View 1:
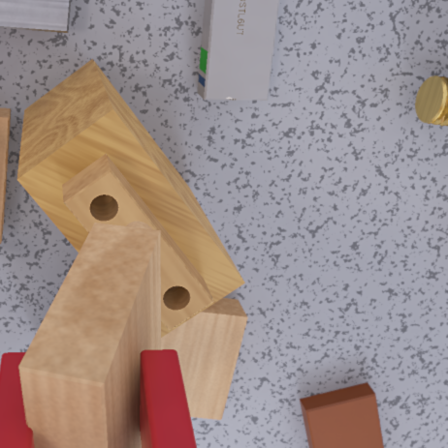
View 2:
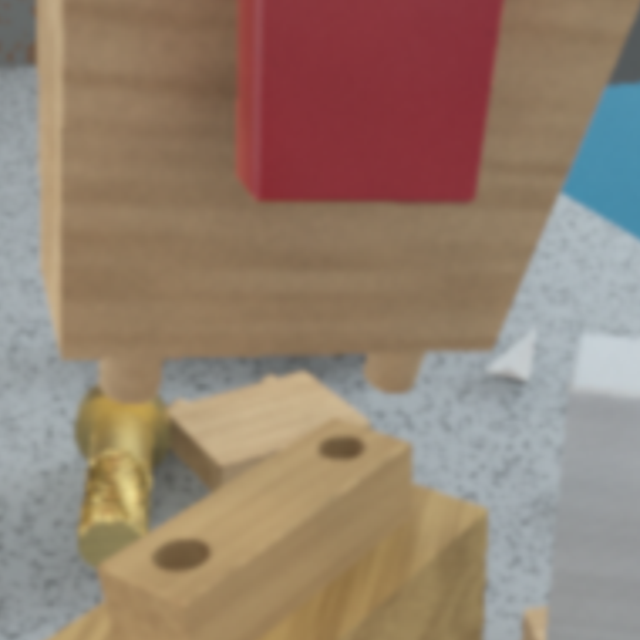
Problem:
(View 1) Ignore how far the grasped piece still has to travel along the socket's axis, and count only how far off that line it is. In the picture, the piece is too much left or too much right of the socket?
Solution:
Too much left
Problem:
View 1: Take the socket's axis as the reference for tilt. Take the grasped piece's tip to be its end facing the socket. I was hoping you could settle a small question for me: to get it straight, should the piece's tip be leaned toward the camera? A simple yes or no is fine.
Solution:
No
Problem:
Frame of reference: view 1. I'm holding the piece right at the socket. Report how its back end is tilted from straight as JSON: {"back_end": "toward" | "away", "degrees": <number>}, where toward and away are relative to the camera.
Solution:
{"back_end": "away", "degrees": 3.9}
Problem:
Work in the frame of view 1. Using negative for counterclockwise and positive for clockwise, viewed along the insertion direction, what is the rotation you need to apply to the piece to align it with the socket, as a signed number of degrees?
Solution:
-34.5°
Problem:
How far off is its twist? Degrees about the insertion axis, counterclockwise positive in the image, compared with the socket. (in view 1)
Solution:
-34.5
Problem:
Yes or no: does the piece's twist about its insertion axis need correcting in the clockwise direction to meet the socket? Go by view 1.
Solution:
No
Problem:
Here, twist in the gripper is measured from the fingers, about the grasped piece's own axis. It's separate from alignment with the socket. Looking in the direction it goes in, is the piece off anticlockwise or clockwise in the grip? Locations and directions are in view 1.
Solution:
anticlockwise
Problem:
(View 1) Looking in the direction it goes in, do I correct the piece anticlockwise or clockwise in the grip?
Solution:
clockwise
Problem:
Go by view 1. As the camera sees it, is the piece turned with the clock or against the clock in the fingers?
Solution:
against
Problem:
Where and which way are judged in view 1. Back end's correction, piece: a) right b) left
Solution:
a
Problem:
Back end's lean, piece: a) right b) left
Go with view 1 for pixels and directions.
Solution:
b
